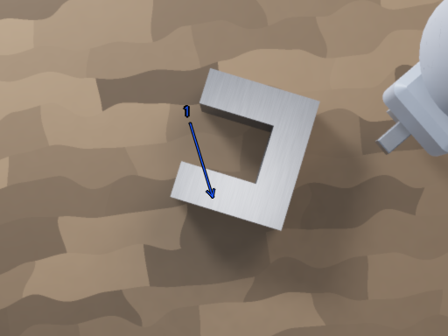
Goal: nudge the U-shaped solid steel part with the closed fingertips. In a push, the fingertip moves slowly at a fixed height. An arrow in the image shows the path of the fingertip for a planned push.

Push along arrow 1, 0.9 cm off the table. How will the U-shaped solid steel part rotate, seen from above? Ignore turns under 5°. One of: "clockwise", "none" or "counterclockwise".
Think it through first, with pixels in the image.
The push goes from (190, 123) to (212, 197).
In the image, it goes mostly down.
The center of mass is at (252, 153).
The push's line passes left of the center of mass.
Pushing down, left of the center of mass, turns it counterclockwise.
Answer: counterclockwise
